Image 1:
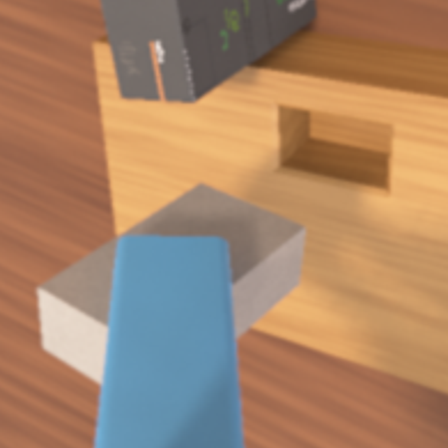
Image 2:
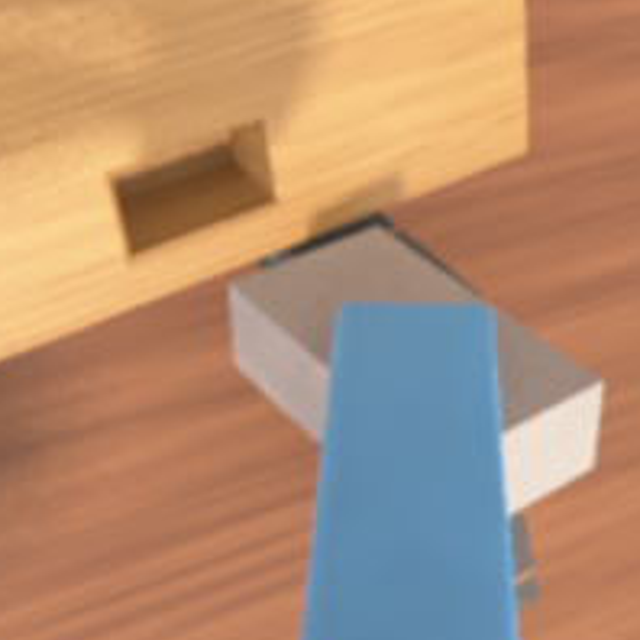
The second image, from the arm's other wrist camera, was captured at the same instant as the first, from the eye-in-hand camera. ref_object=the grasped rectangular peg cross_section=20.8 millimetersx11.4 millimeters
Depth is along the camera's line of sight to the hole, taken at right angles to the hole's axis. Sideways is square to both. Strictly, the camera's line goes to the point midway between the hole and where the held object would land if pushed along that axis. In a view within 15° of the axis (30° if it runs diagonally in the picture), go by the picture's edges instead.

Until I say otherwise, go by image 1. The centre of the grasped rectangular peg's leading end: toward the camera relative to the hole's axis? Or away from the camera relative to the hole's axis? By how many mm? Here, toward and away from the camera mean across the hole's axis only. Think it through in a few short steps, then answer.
Image 1: leading end at [249, 232], hole at [329, 149]
Image 2: leading end at [307, 294], hole at [200, 190]
Let g be the gap along the axis, d the offset away from image 1's camera, and s the offset downward in image 1
s ≈ 0.6 mm
In image 1 it looks 18.9 mm out along the axis: 0.58 g + 0.82 d = 18.9
In image 2 it looks 17.5 mm out along the axis: 0.57 g - 0.32 d - 0.76 s = 17.5
Solving: g = 31.8 mm, d = 0.5 mm
=> 0.5 mm away
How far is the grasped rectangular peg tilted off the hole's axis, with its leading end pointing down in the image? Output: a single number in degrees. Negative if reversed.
+6
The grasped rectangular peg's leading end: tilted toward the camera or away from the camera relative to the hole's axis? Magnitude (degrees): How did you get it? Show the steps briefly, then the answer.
Leading end at [249, 232]
30 mm back along its center line: [129, 321]
If it were straight, that would be at [147, 332]
The difference has a component of 6.2 px away from the camera
At about 4.29 px/mm, that's 6.2 / 4.29 = 1.4 mm
Its rear end leans asin(1.4 / 30) = 3° that way, so its leading end points toward the camera
=> 3 deg toward
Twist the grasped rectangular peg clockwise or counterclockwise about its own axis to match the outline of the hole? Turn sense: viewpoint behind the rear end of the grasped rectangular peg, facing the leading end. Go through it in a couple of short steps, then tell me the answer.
Across its leading end, its midline runs from [199, 210] to [302, 256]
Matched to the hole, that would run from [200, 215] to [302, 251]
So it's rolled about 5° clockwise
=> Counterclockwise
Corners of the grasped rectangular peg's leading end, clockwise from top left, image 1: [200, 182], [306, 226], [299, 284], [199, 238]
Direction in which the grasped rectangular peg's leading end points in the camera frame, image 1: [0.64, -0.42, 0.64]
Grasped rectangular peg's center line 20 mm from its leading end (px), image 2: [411, 377]
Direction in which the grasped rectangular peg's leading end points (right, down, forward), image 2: [-0.61, -0.44, 0.66]
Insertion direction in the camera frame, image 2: [-0.52, -0.46, 0.72]
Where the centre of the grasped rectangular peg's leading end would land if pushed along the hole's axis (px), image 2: [198, 185]
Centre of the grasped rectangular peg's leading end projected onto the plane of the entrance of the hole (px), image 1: [330, 153]
